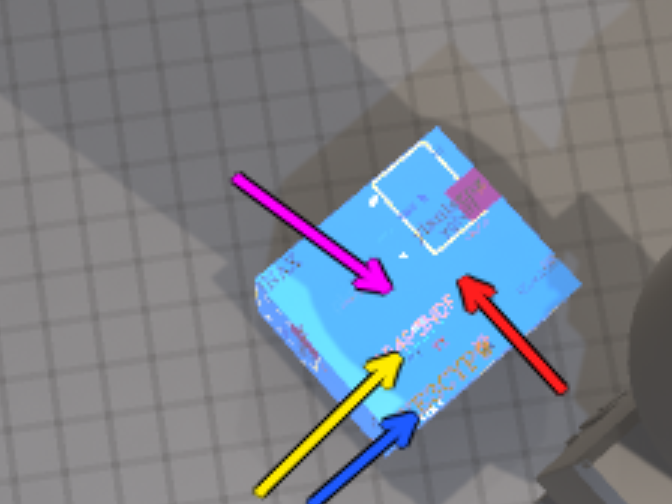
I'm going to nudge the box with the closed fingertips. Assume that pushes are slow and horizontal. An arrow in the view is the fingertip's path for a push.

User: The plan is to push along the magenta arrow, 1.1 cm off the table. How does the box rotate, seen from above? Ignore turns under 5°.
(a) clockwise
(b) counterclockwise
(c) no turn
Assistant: c
